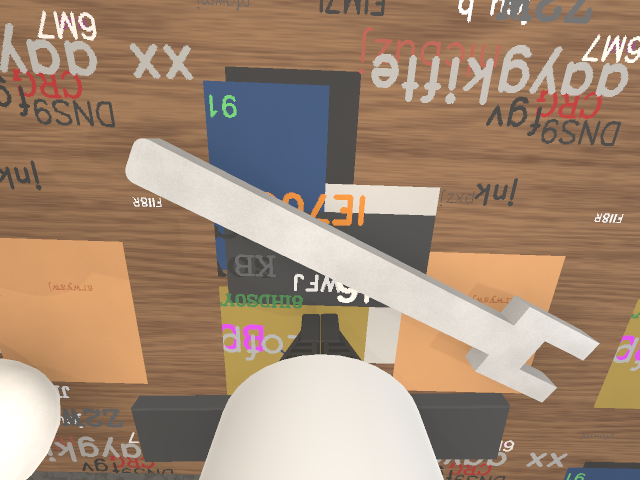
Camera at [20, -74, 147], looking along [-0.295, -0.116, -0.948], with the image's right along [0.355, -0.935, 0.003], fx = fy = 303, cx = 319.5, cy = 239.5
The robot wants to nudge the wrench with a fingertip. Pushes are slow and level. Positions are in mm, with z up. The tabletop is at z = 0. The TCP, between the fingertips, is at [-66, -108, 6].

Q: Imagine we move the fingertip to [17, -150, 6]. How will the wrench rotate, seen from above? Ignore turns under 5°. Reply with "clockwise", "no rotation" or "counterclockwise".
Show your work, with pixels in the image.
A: The push goes from [320, 320] to [467, 206].
In the image, it goes mostly right.
The center of mass is at [394, 283].
The push's line passes above the center of mass.
Pushing right, above the center of mass, turns it clockwise.
Answer: clockwise
